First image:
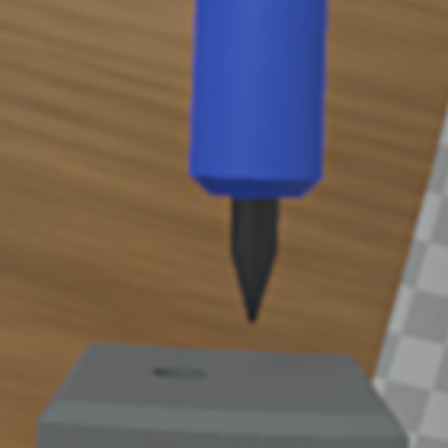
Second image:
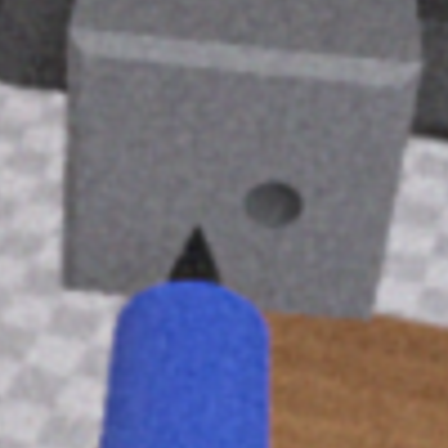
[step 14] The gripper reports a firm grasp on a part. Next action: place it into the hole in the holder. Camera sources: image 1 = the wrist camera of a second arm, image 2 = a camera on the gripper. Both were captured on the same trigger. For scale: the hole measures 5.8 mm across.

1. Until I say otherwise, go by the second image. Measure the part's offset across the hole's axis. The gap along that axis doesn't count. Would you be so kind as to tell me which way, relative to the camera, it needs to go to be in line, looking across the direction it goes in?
Away from the camera
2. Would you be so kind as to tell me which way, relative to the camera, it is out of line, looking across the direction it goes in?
Toward the camera
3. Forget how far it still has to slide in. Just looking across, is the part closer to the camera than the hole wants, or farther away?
closer
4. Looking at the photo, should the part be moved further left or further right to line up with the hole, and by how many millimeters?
Further right, 7 mm
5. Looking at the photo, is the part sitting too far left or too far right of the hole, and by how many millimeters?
Too far left, 7 mm
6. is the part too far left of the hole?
yes
